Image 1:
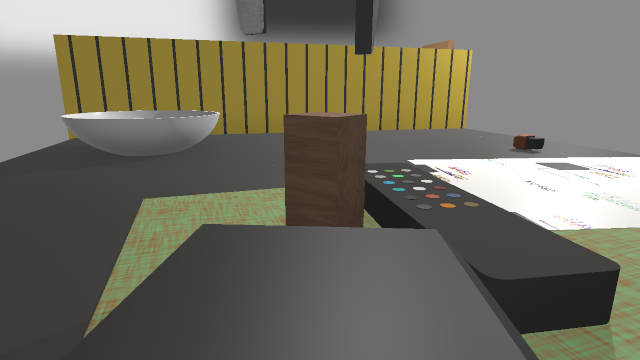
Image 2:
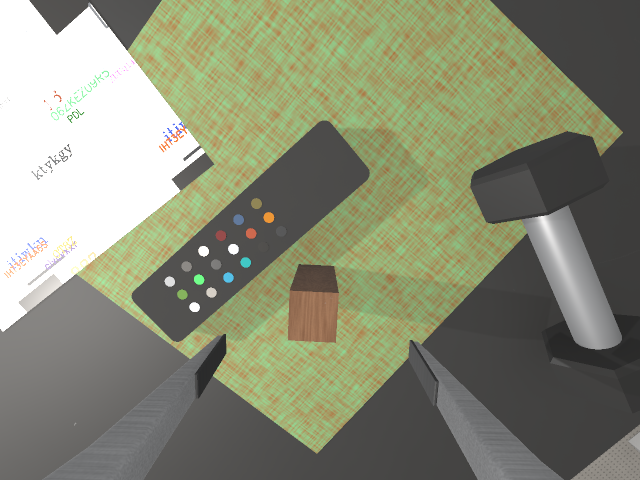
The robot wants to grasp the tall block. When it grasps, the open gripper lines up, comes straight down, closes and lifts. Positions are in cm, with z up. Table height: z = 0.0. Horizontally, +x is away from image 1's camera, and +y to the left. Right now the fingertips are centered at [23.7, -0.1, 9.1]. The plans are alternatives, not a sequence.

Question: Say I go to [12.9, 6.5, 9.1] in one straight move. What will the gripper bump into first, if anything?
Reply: Nothing

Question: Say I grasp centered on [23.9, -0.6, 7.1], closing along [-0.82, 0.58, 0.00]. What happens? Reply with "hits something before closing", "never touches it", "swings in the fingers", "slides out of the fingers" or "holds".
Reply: never touches it

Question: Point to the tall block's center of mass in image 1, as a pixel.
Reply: [325, 180]
